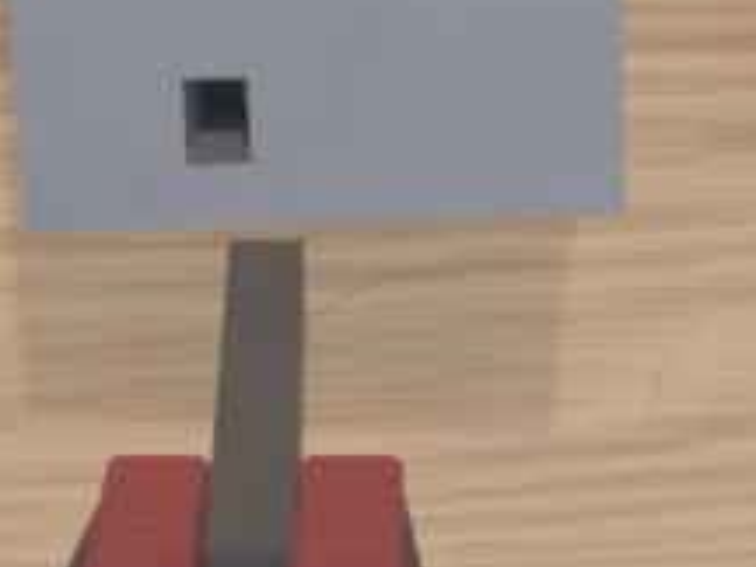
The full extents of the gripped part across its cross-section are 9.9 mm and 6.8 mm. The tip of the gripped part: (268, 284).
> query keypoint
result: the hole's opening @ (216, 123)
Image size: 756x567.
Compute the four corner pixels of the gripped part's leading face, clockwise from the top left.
(229, 239), (303, 238), (306, 327), (233, 328)
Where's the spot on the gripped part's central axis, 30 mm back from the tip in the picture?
(256, 506)
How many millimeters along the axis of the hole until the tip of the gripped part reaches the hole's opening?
43.5 mm
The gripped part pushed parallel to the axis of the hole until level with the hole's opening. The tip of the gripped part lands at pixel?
(289, 118)
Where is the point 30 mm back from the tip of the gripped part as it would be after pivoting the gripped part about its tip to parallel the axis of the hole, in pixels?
(247, 445)
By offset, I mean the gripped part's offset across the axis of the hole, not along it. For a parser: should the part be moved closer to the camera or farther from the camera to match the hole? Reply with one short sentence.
It should be moved farther from the camera.
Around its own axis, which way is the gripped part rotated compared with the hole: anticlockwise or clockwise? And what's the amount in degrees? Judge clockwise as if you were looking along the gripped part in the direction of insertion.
Clockwise, 1.5 degrees
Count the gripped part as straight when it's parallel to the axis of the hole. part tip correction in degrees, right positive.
3.0
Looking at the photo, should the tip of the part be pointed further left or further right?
It should be pointed further right.
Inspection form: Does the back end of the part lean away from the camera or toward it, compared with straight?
The back end leans 10.6° away from the camera.
